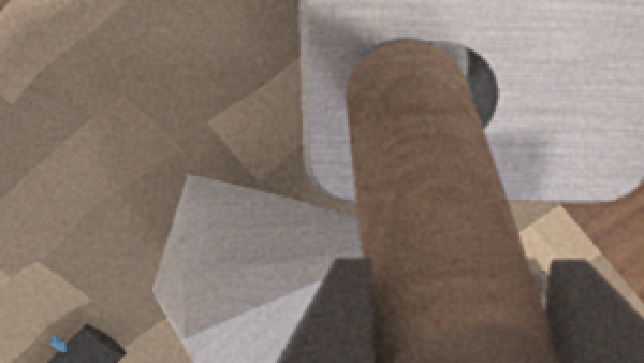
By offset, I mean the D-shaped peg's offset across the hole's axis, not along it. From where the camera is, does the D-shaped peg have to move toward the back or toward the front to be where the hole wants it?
back

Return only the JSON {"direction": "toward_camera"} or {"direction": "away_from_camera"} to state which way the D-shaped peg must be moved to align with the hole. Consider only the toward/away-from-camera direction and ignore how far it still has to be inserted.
{"direction": "away_from_camera"}

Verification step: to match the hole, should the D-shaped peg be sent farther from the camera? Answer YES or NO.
YES

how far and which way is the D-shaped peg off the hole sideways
6 mm left

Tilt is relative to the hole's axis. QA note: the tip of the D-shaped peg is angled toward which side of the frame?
Left
